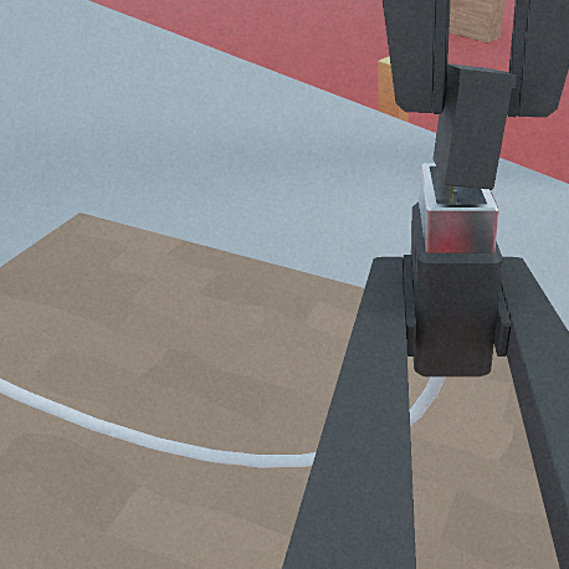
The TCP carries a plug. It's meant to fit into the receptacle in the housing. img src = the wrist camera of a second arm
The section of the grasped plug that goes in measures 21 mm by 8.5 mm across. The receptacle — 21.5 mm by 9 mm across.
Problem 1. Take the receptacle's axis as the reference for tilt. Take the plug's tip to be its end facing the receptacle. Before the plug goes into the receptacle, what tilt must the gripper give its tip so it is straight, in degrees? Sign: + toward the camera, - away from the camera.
-7°
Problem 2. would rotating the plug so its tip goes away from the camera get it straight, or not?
yes
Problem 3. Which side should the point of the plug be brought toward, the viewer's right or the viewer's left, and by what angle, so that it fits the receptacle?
The viewer's right, 5°
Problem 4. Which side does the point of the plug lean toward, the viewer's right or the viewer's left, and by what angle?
The viewer's left, 5°
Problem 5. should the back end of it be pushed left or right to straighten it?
left
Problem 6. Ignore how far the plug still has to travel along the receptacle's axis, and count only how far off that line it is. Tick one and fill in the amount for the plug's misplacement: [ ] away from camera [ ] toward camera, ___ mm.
Toward camera, 1.8 mm
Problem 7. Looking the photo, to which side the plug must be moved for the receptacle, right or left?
Left
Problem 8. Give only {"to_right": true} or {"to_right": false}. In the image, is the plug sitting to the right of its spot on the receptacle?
{"to_right": true}
